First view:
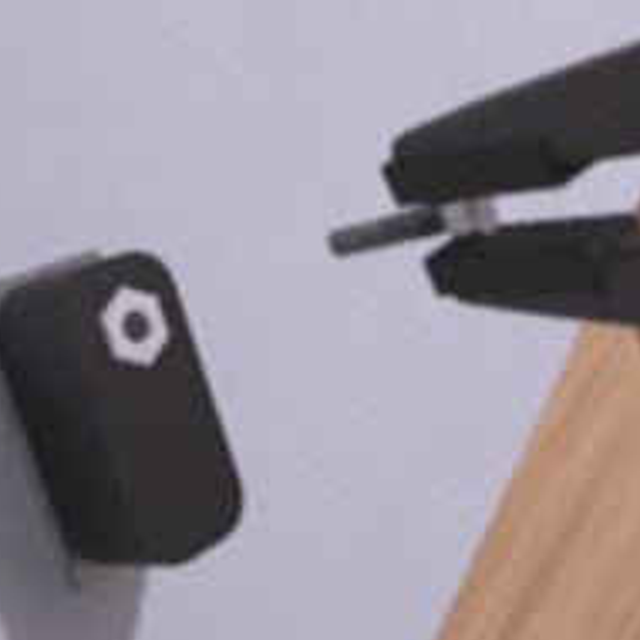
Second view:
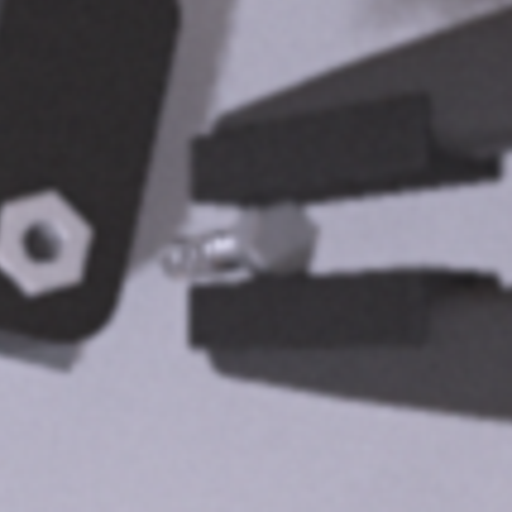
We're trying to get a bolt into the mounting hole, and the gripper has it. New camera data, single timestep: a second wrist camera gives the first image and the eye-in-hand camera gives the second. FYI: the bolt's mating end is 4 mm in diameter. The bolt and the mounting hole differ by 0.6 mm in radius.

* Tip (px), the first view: (336, 243)
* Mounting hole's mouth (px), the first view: (137, 326)
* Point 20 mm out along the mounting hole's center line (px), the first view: (223, 309)
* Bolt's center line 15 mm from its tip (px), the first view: (425, 223)
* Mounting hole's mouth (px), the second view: (43, 242)
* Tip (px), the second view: (176, 260)
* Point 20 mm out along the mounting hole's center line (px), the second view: (98, 227)
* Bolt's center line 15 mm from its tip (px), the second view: (241, 248)
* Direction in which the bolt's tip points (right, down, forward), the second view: [-0.38, -0.01, 0.92]
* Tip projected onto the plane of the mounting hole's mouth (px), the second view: (36, 288)
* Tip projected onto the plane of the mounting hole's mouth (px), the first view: (123, 293)
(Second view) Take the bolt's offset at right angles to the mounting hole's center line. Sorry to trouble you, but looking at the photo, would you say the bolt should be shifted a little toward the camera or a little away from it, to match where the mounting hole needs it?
away
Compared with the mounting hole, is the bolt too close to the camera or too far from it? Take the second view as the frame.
Too close
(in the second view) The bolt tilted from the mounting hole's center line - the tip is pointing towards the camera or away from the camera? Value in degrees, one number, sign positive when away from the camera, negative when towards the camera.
0
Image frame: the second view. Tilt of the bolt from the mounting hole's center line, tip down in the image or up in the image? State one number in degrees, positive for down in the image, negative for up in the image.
0
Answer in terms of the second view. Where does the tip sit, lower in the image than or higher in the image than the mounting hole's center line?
Lower
